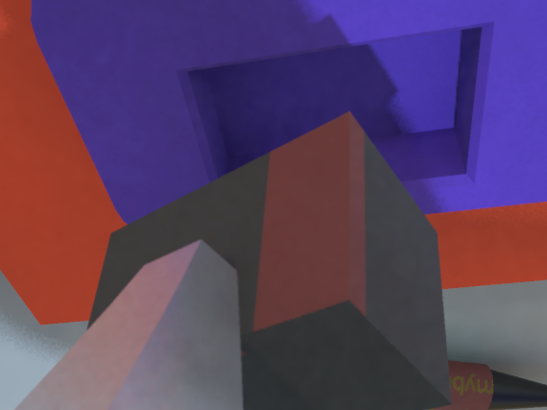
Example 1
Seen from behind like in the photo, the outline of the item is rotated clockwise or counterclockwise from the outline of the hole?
counterclockwise

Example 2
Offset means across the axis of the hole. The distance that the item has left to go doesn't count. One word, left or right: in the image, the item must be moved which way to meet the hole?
right

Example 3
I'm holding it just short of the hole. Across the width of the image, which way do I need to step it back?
To the right.

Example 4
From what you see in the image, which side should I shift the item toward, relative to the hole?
The right

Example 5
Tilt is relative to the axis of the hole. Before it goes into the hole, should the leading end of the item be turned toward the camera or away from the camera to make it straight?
away

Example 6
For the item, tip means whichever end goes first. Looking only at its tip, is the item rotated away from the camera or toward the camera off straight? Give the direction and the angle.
Toward the camera, 2.4°

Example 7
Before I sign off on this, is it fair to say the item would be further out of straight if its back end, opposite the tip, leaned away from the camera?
Yes

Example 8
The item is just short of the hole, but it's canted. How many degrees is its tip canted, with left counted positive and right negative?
-3.3°
